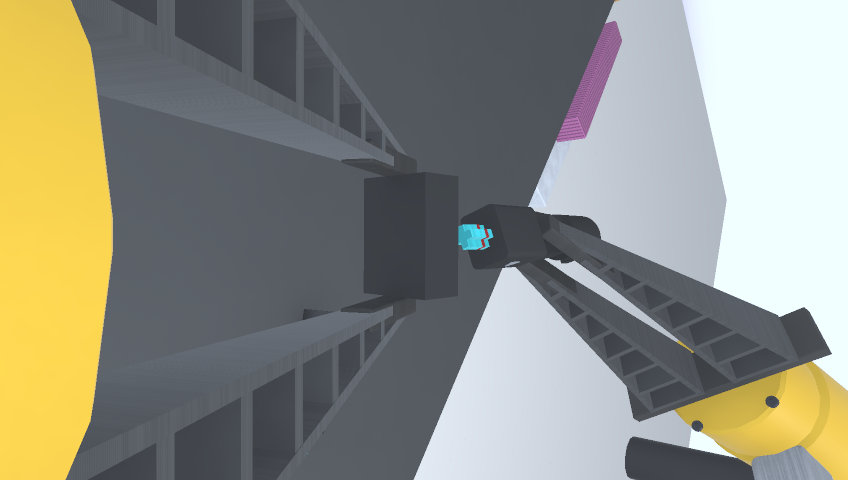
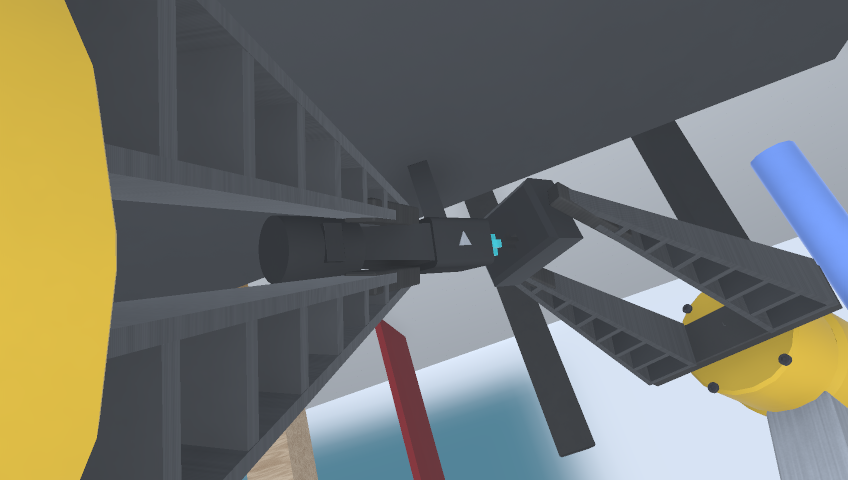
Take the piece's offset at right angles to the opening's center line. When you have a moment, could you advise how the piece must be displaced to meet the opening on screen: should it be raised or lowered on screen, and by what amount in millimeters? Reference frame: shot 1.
Raised, 1 mm
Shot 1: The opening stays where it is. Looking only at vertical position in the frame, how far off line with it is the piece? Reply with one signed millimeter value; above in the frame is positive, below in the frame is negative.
-1 mm
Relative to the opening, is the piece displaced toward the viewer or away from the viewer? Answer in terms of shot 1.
Toward the viewer
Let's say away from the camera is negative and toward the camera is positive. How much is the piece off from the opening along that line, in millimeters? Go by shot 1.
+1 mm
